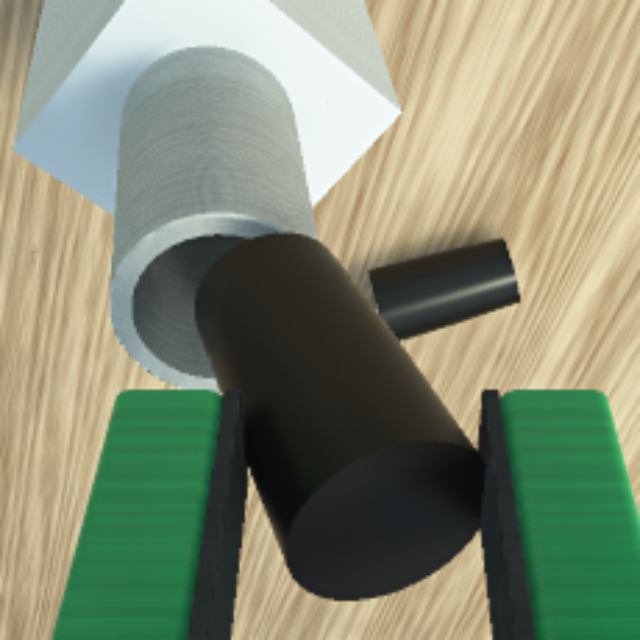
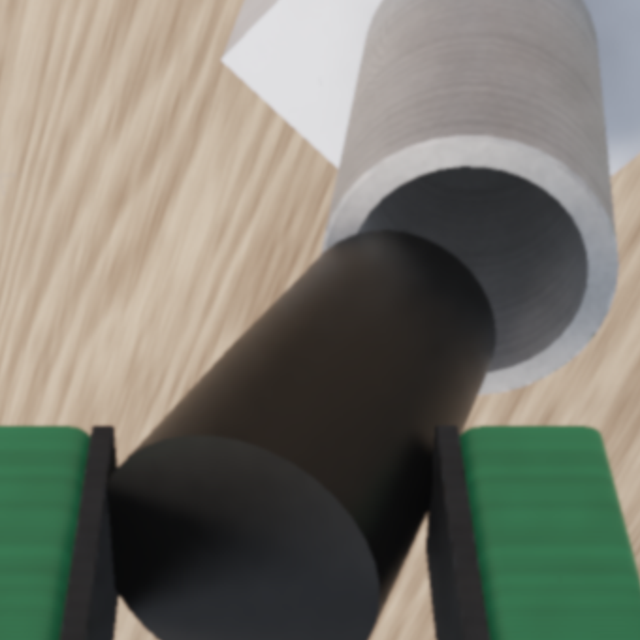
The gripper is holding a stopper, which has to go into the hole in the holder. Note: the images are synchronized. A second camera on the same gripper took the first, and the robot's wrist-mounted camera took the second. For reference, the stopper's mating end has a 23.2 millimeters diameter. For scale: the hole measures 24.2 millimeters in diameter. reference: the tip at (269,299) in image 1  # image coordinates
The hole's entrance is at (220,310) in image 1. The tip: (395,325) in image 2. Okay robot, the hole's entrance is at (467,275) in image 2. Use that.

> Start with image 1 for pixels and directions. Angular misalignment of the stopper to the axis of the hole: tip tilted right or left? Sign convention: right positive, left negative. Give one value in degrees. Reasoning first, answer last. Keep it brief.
Tip at (269,299)
30 mm back along its center line: (349,447)
If it were straight, that would be at (287,447)
The difference has a component of 62.7 px right
At about 8.64 px/mm, that's 62.7 / 8.64 = 7.3 mm
Its rear end leans asin(7.3 / 30) = 14° that way, so its tip points left
Answer: -14
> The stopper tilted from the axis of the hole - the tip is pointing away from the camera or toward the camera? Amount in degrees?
toward, 3°
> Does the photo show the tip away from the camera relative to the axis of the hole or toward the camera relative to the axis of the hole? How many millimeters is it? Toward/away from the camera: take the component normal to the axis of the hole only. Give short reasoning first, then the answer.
Image 1: tip at (269,299), hole at (220,310)
Image 2: tip at (395,325), hole at (467,275)
Let g be the gap along the axis, d the offset away from image 1's camera, and s the offset to the right in image 1
s ≈ 6.8 mm
In image 1 it looks -1.1 mm out along the axis: 0.57 g + 0.82 d - 0.03 s = -1.1
In image 2 it looks 5.3 mm out along the axis: 0.5 g - 0.87 d - 0.02 s = 5.3
Solving: g = 4.1 mm, d = -3.9 mm
Answer: toward, 3.9 mm
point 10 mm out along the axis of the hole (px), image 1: (222,353)
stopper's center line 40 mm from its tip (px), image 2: (247,546)
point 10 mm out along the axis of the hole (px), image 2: (464,327)
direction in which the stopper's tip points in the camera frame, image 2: [0.36, -0.54, 0.76]
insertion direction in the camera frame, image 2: [0.13, -0.62, 0.78]
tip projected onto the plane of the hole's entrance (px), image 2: (398,304)
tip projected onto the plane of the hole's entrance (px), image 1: (267,282)
